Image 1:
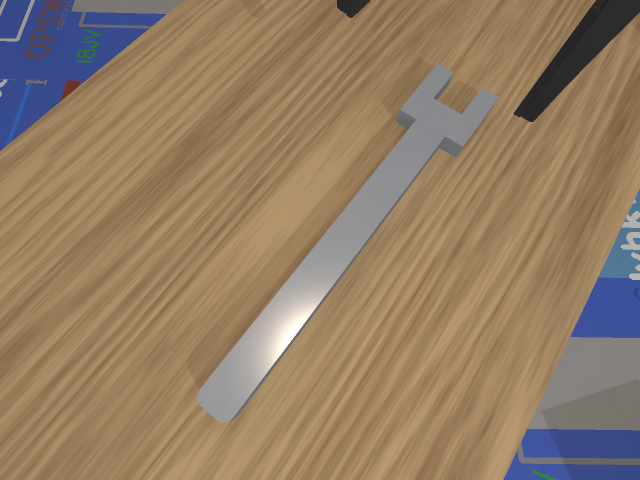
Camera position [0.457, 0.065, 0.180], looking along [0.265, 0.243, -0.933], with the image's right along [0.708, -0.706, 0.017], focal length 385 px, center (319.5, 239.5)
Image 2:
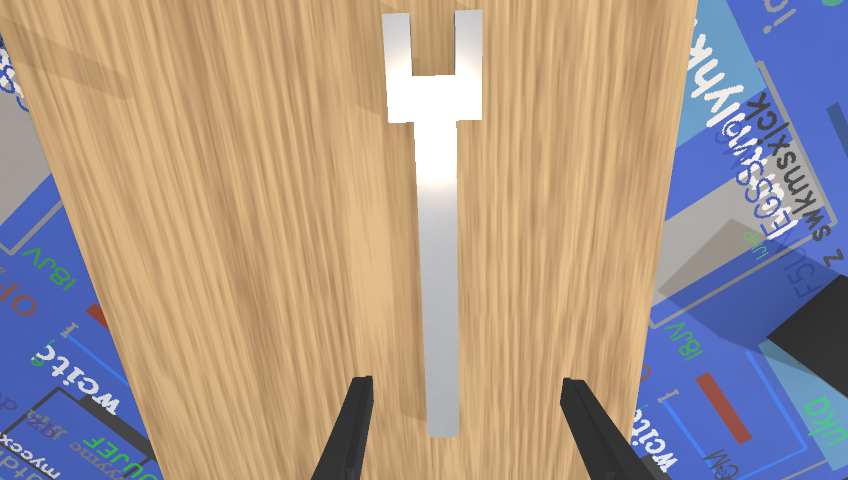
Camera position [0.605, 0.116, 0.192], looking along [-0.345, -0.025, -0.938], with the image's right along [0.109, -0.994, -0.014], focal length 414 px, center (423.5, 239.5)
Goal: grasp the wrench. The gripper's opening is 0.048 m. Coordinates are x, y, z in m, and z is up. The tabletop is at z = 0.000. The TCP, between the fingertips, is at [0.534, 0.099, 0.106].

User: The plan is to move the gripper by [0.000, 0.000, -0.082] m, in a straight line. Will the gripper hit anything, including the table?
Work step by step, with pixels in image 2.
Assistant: Path of the gripper's tip: [466, 389] to [451, 262]
Height above the table: 0.106 m to 0.024 m
Nothing is in the way.
Answer: No.
